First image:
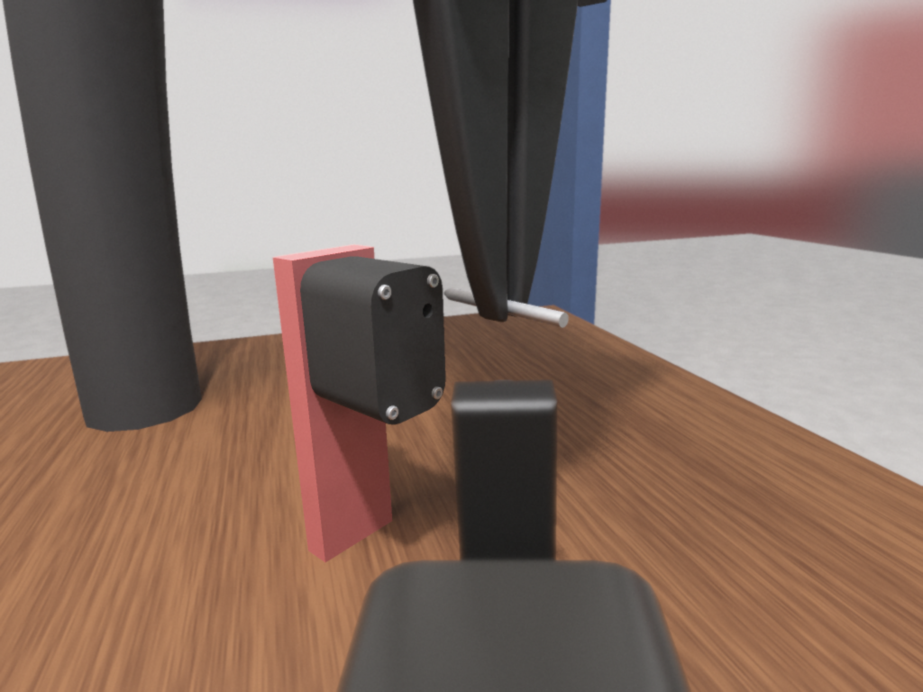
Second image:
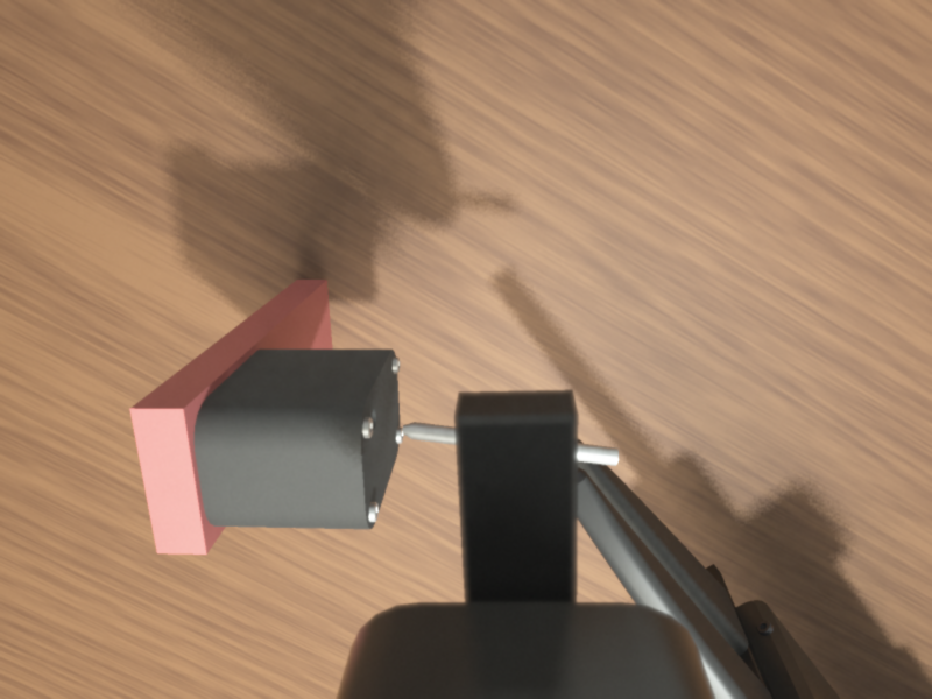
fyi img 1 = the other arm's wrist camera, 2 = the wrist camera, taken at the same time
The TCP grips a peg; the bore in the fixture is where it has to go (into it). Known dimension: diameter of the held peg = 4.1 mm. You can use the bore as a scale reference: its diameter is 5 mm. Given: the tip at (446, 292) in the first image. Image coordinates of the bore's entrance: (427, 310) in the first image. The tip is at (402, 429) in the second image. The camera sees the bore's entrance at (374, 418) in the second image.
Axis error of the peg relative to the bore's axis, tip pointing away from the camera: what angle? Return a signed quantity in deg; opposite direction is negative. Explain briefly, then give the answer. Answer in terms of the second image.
If it were straight, the peg would be seen about 81° from end-on
It's seen about 85° from end-on
Its tail end leans 85 - 81 = 4° further from the camera, so its tip points nearer to the camera
Final answer: -4
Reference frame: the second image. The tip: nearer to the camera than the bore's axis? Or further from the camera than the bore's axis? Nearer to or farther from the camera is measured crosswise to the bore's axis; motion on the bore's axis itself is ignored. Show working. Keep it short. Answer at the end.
The second image: tip at (402, 429), bore at (374, 418)
The first image: tip at (446, 292), bore at (427, 310)
Let g be the gap along the axis, d the offset away from the second image's camera, and s the offset downward in the second image
s ≈ 2.4 mm
In the second image it looks 6.7 mm out along the axis: 0.98 g + 0.19 d = 6.7
In the first image it looks -7.1 mm across the axis (down is positive): 1.0 d - 0.09 s = -7.1
Solving: g = 8.2 mm, d = -6.9 mm
Final answer: Nearer
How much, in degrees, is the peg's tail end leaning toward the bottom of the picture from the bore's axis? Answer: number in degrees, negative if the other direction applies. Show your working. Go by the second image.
Tip at (402, 429)
30 mm back along its center line: (531, 445)
If it were straight, that would be at (533, 430)
The difference has a component of 15.3 px toward the bottom of the picture
At about 4.39 px/mm, that's 15.3 / 4.39 = 3.5 mm
Its tail end leans asin(3.5 / 30) = 7° that way, so its tip points toward the top of the picture
Final answer: 7
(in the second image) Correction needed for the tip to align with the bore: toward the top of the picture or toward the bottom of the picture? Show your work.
Tip at (402, 429), bore at (374, 418)
Gap along the axis ≈ 8.1 mm
Pushed straight in, it lands at (368, 428)
Its miss has a component of 10.0 px toward the bottom of the picture
Scale that way ≈ 4.24 px/mm
Offset = 10.0 / 4.24 = 2.4 mm
Final answer: Up
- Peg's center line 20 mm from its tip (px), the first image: (488, 302)
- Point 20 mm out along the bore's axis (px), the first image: (472, 319)
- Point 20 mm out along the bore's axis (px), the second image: (456, 419)
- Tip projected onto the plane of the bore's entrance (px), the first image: (428, 289)
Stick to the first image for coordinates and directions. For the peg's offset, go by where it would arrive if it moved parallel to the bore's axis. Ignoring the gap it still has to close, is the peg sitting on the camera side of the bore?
Yes
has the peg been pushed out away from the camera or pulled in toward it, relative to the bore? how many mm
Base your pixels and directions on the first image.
pulled in toward the camera, 1.5 mm
